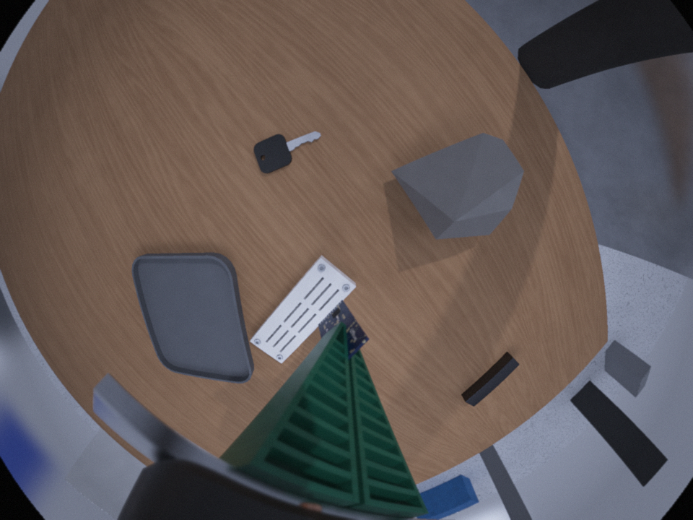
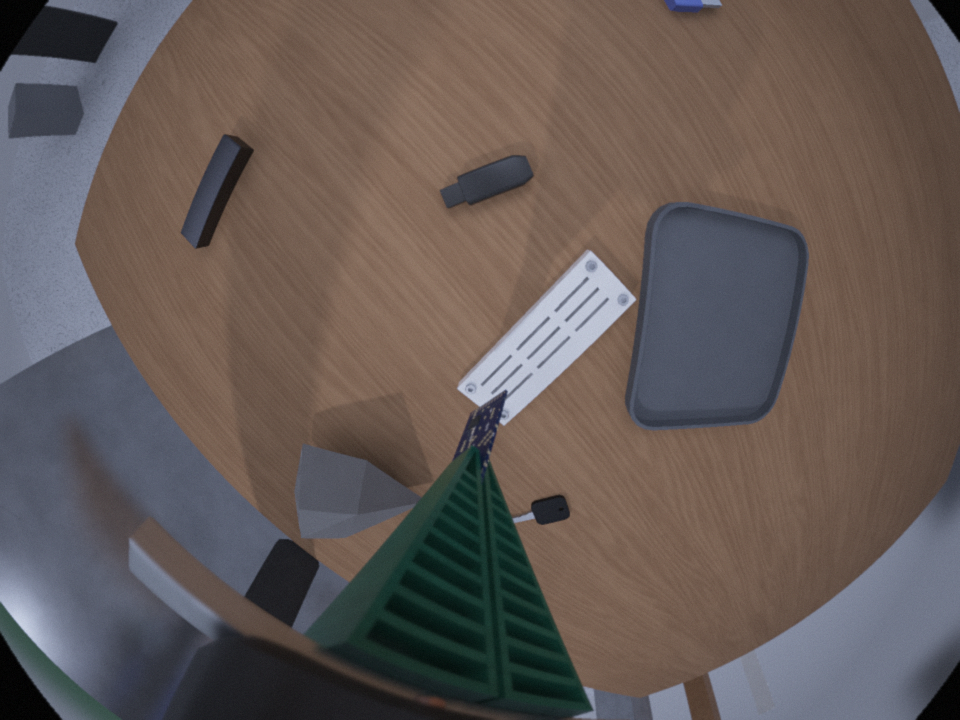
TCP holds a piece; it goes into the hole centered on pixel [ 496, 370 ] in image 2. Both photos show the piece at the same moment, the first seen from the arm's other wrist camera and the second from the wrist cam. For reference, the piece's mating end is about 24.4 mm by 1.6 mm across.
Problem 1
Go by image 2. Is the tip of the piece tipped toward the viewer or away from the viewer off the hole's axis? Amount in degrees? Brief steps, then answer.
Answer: Tip at (488, 402)
20 mm back along its center line: (479, 430)
If it were straight, that would be at (486, 425)
The difference has a component of 6.9 px away from the viewer
At about 1.92 px/mm, that's 6.9 / 1.92 = 3.6 mm
Its rear end leans asin(3.6 / 20) = 10° that way, so its tip points toward the viewer
So: 10 deg toward

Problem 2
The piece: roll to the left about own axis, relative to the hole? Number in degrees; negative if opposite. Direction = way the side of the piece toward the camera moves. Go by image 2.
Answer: -4

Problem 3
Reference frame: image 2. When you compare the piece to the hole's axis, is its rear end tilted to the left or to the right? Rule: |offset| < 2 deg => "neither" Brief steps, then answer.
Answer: Tip at (488, 402)
20 mm back along its center line: (479, 430)
If it were straight, that would be at (486, 425)
The difference has a component of 6.6 px to the left
At about 2.33 px/mm, that's 6.6 / 2.33 = 2.8 mm
Its rear end leans asin(2.8 / 20) = 8° that way, so its tip points to the right
So: Left

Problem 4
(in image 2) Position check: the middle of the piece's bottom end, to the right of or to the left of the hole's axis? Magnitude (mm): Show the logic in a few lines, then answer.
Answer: Tip at (488, 402), hole at (496, 370)
Gap along the axis ≈ 28.5 mm
Pushed straight in, it lands at (491, 376)
Its miss has a component of 4.2 px to the left
Scale that way ≈ 1.83 px/mm
Offset = 4.2 / 1.83 = 2.3 mm
So: 2.3 mm left

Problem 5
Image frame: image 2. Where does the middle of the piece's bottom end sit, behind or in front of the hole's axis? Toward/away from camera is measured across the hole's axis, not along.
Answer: Behind

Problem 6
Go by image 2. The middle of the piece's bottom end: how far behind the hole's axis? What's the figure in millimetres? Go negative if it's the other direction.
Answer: +3.9
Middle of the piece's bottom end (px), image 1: (330, 312)
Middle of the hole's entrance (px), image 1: (328, 300)
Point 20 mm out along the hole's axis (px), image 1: (327, 311)
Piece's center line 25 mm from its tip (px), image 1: (335, 325)
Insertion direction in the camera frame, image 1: [-0.05, -0.25, 0.97]
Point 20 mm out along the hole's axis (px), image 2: (494, 387)
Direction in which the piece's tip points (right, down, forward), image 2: [0.21, -0.51, 0.84]
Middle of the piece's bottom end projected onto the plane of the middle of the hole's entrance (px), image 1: (331, 296)
